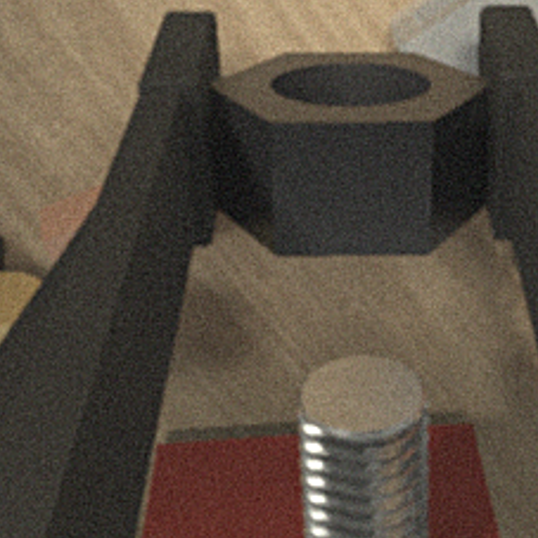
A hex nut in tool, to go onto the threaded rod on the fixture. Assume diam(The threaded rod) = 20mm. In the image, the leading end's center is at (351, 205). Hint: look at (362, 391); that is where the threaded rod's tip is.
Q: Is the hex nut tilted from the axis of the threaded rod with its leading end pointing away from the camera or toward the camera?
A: toward

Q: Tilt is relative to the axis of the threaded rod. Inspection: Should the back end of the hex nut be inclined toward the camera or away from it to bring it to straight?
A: The back end should be inclined 5° toward the camera.

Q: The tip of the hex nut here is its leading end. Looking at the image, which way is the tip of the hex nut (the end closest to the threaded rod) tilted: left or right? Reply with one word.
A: left

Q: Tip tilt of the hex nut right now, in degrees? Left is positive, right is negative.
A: +2°

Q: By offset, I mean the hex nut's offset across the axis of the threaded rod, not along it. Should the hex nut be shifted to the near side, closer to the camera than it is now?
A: No

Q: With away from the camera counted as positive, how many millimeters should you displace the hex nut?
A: 5.5 mm
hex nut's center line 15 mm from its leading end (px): (350, 98)
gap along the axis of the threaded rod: 3.43 cm
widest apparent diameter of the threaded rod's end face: 120 px
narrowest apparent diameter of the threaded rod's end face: 75 px
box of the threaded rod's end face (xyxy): [302, 355, 422, 431]
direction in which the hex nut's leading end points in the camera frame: [0.00, 0.95, 0.30]
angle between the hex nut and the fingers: 100°
